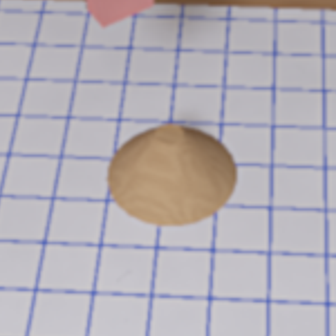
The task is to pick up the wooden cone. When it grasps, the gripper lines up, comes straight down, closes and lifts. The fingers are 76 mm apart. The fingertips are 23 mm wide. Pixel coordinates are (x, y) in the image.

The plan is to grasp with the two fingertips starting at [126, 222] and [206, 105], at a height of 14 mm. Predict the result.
It slips out of the fingers as they lift.
